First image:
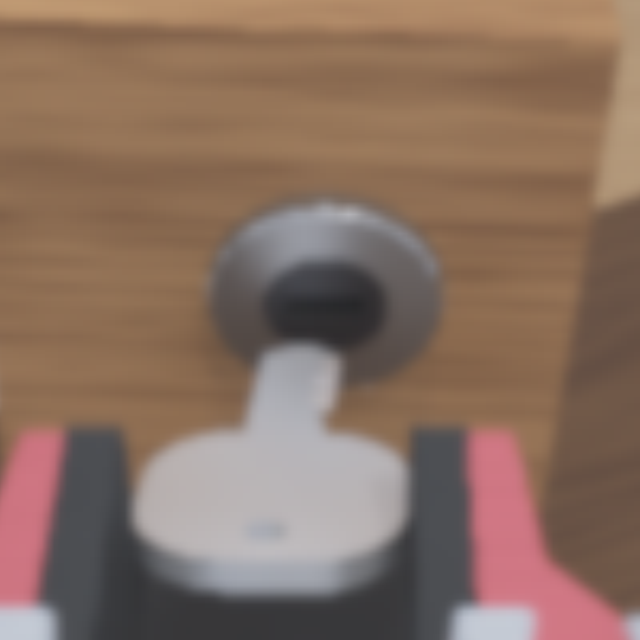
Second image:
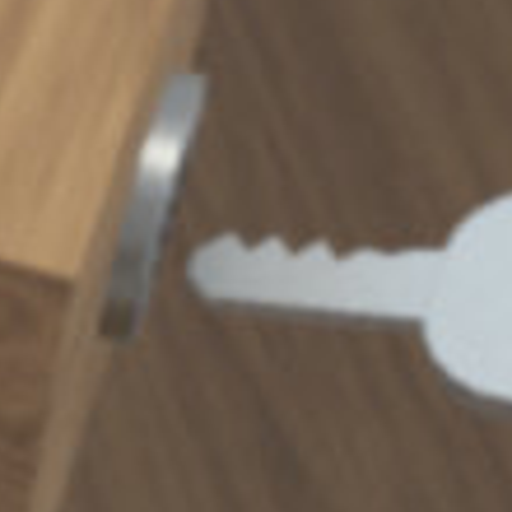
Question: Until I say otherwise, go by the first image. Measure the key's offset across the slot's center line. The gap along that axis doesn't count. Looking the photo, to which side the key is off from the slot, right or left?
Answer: Left
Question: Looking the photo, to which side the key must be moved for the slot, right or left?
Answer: Right
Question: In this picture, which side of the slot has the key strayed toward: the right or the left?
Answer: It has strayed toward the left.
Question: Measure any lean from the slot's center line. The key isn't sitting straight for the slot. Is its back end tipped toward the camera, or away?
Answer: Toward
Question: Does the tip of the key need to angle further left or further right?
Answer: Further left
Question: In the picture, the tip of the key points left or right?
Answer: right
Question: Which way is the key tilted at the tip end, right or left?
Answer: Right
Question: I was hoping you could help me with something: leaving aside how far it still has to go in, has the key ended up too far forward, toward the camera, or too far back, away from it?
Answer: back
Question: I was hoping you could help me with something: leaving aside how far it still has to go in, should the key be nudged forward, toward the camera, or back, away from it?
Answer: forward
